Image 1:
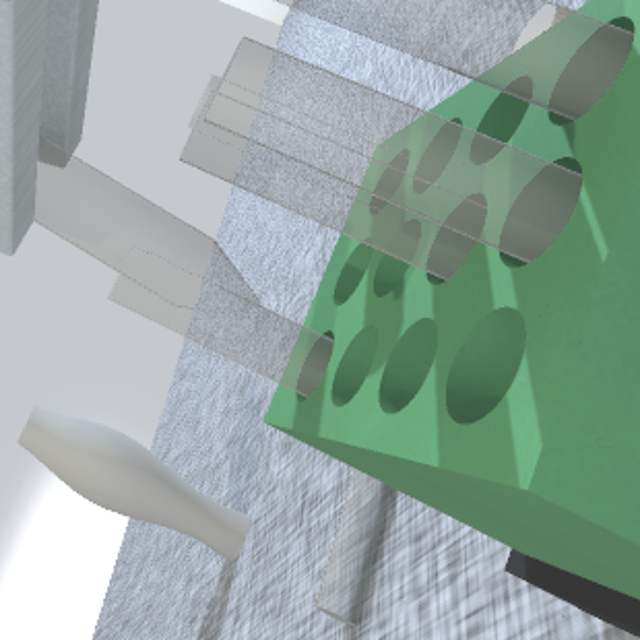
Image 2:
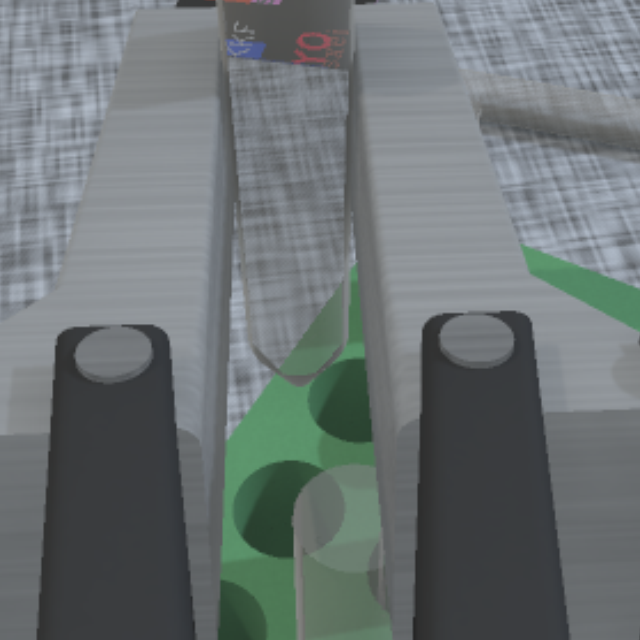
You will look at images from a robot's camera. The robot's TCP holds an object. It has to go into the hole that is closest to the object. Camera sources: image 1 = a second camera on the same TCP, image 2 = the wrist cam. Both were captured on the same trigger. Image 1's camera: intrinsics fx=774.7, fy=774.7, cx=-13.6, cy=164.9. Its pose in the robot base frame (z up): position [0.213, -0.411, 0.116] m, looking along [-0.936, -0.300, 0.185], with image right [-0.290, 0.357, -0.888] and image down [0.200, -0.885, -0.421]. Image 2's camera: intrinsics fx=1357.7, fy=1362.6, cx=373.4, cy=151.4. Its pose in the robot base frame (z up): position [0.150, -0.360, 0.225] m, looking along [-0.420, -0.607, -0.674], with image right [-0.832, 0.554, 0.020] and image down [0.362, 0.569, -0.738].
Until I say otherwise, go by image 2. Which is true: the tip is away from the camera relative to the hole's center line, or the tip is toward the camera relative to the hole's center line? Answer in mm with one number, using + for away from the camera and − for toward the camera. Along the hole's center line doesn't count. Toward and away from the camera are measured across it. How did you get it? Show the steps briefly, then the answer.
Image 2: tip at (299,376), hole at (288,507)
Image 1: tip at (255,309), hole at (407,365)
Let g be the gap along the axis, d the offset away from image 2's camera, and s the offset to the right in image 2
s ≈ 1.9 mm
In image 2 it looks 15.5 mm out along the axis: 0.54 g + 0.84 d - 0.01 s = 15.5
In image 1 it looks 20.8 mm out along the axis: 0.94 g + 0.26 d + 0.24 s = 20.8
Solving: g = 20.1 mm, d = 5.5 mm
Answer: 5.5

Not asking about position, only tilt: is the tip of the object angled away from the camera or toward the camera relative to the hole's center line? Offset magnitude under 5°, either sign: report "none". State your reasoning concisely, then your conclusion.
If it were straight, the object would be seen about 38° from end-on
It's seen about 29° from end-on
Its back end leans 38 - 29 = 9° toward the camera, so its tip points away from the camera
Answer: Away

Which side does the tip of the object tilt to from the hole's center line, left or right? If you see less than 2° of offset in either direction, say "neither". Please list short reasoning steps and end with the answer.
Tip at (299,376)
50 mm back along its center line: (289,110)
If it were straight, that would be at (291,53)
The difference has a component of 3.4 px left
At about 10.47 px/mm, that's 3.4 / 10.47 = 0.3 mm
Its back end leans asin(0.3 / 50) = 0° that way
Answer: neither

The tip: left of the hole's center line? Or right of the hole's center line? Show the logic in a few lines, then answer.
Tip at (299,376), hole at (288,507)
Gap along the axis ≈ 20.2 mm
Pushed straight in, it lands at (302,472)
Its miss has a component of 14.6 px right
Scale that way ≈ 7.65 px/mm
Offset = 14.6 / 7.65 = 1.9 mm
Answer: Right

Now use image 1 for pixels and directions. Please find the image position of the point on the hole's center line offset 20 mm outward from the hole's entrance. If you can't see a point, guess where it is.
(269,300)

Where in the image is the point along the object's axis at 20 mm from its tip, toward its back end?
(139,239)

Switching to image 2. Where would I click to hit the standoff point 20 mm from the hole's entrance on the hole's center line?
(285,413)

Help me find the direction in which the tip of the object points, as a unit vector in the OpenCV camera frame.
[-0.02, 0.62, 0.78]

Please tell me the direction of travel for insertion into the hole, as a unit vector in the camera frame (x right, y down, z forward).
[-0.02, 0.74, 0.67]

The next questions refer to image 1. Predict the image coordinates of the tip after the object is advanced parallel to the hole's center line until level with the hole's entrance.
(387,372)

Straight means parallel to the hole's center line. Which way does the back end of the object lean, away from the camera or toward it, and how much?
Toward the camera, 7 degrees.

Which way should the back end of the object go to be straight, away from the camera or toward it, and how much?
Away from the camera, 7 degrees.
